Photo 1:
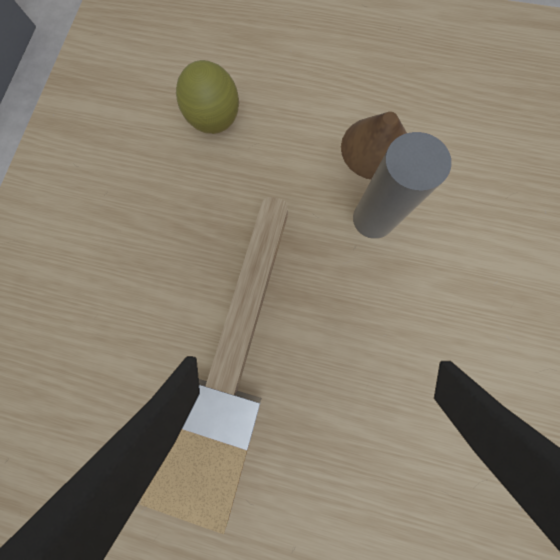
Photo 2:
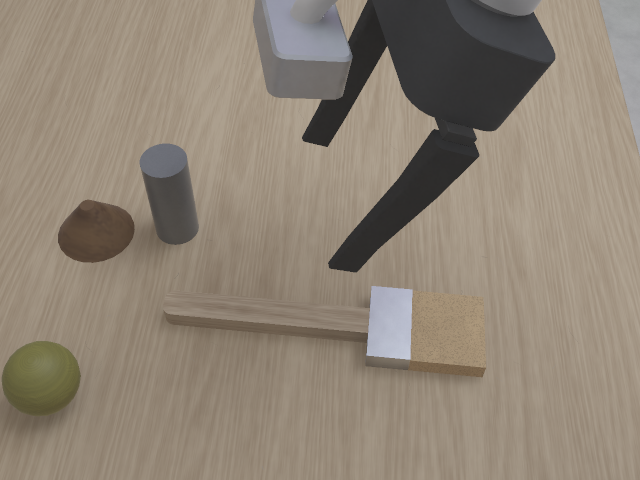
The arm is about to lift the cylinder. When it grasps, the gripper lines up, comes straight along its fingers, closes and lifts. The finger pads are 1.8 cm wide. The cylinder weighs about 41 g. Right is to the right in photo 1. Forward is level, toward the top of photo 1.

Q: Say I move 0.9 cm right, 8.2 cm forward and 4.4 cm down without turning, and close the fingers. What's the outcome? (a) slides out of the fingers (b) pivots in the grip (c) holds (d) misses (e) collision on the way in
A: e

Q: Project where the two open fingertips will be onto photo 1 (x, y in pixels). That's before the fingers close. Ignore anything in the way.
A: (242, 224) and (398, 223)

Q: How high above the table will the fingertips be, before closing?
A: 2.4 cm
